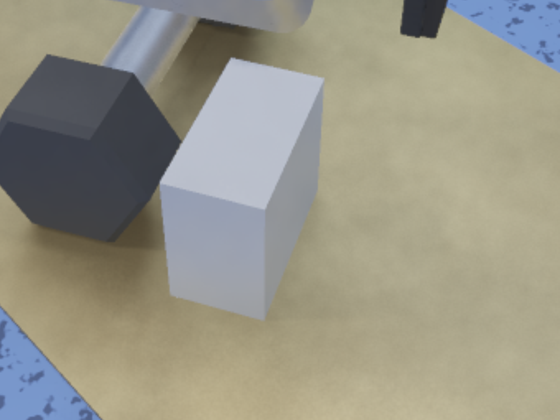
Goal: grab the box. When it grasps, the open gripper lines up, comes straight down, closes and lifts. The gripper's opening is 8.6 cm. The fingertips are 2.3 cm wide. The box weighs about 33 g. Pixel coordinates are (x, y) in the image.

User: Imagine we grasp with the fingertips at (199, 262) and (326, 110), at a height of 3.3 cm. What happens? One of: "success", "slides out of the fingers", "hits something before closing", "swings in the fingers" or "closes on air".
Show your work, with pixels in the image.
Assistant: Way in: clear.
The fingers overlap it by 2.4 cm from their tips.
Width at the pads: 7.0 cm
Once gripped, the pads press on it about 5° from head-on.
Weight: about 33 g
Center of mass: (247, 186), 0.8 cm horizontally from the middle of where it's gripped
The pads can hold that.
Answer: success
